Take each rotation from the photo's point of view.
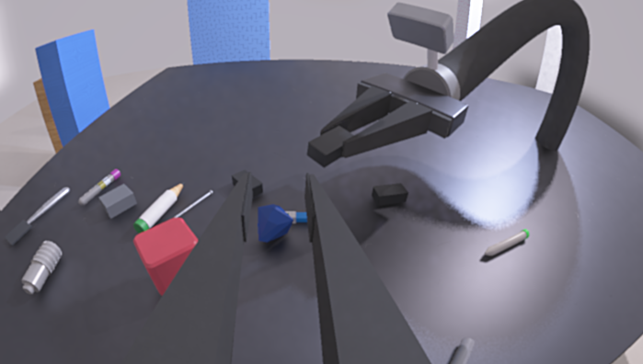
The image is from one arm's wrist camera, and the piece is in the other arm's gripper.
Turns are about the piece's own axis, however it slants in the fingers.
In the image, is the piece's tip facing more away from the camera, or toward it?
Toward
